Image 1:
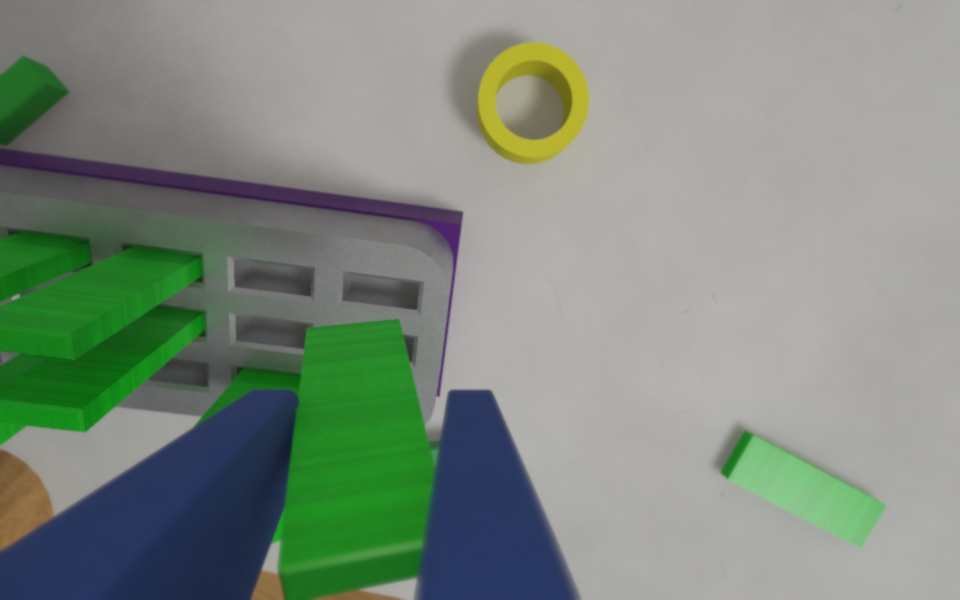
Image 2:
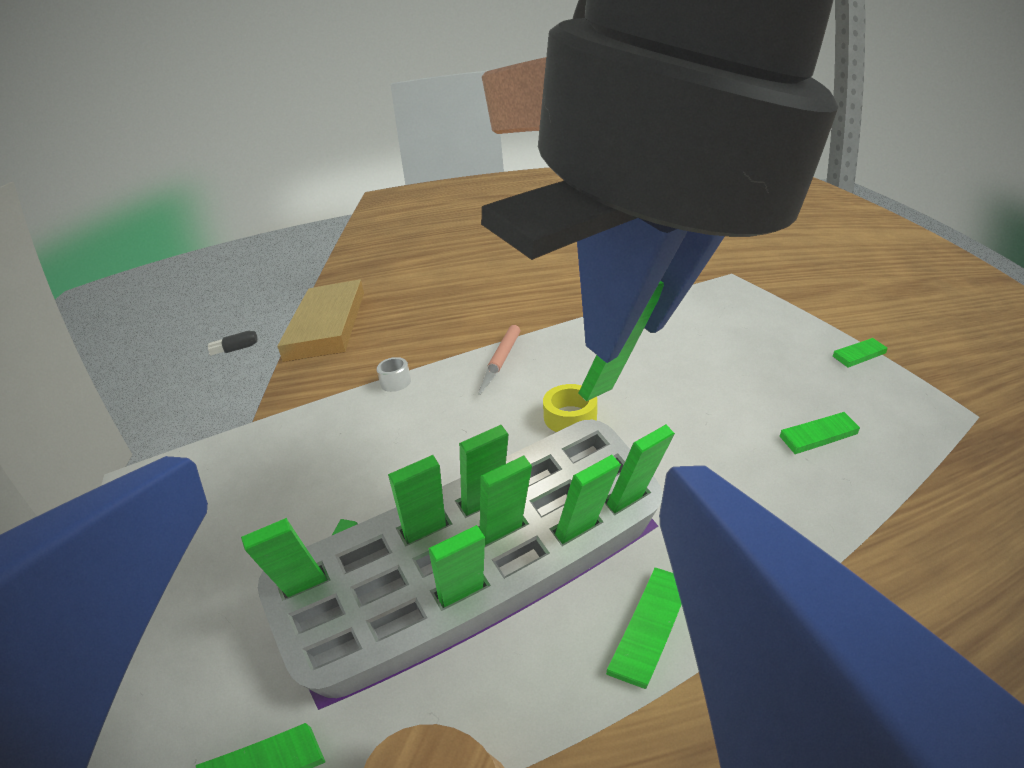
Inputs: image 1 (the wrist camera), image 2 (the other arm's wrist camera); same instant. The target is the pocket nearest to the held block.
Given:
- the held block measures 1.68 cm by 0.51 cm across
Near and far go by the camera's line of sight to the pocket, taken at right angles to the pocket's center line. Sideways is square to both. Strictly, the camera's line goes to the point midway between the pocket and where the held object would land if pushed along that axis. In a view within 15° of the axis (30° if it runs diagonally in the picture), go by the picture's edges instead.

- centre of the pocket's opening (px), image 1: [379, 293]
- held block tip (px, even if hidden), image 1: [355, 334]
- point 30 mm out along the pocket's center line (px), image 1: [353, 347]
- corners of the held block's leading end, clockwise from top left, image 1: [310, 328], [396, 320], [397, 339], [312, 348]
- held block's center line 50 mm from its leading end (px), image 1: [367, 544]
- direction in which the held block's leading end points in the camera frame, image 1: [-0.23, -0.39, 0.89]
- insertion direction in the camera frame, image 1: [0.00, -0.36, 0.93]
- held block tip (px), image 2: [595, 392]
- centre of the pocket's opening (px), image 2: [586, 446]
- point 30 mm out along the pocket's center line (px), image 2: [598, 403]
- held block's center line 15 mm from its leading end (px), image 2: [609, 364]
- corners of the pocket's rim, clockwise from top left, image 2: [564, 449], [597, 432], [607, 443], [573, 461]
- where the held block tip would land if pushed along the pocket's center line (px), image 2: [581, 439]
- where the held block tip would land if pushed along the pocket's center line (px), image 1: [384, 278]

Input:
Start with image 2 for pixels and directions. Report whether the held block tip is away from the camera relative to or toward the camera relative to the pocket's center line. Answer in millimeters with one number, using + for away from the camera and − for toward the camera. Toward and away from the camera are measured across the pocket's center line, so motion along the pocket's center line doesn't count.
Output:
3.3

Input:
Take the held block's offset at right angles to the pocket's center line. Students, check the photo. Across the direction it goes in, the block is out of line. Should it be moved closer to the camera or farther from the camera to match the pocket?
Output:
Closer

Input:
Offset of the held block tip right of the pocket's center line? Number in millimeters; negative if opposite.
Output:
-2.8

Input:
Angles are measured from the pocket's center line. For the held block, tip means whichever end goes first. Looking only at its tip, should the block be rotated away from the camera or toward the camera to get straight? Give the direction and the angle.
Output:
Away from the camera, 10°

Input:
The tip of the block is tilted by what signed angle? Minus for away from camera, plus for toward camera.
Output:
+10°

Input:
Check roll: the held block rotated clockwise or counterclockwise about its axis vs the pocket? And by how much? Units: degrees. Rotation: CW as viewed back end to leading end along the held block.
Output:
counterclockwise, 8°

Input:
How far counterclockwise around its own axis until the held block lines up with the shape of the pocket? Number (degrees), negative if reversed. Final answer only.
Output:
-8

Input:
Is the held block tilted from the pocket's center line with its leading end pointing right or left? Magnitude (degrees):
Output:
left, 9°

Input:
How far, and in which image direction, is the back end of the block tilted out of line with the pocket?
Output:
9° to the right

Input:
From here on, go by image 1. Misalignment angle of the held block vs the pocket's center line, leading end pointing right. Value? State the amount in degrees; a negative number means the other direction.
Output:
-13

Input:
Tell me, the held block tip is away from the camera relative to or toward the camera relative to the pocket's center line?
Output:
toward
